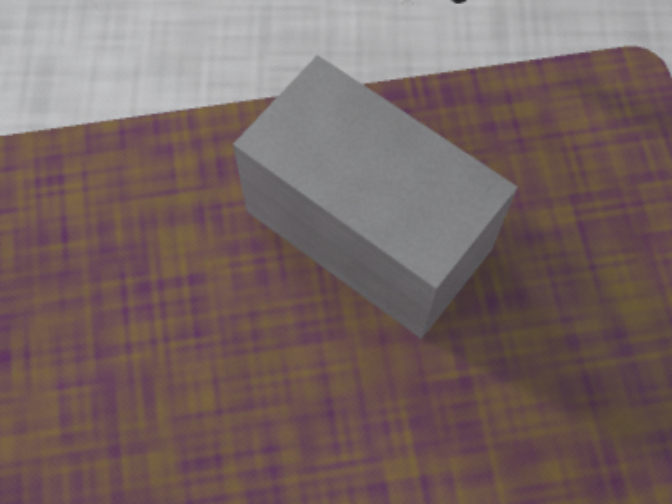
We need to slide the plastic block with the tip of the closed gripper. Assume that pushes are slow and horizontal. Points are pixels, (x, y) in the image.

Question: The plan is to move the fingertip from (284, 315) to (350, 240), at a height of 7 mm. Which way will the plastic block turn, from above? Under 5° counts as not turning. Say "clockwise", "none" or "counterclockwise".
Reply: none
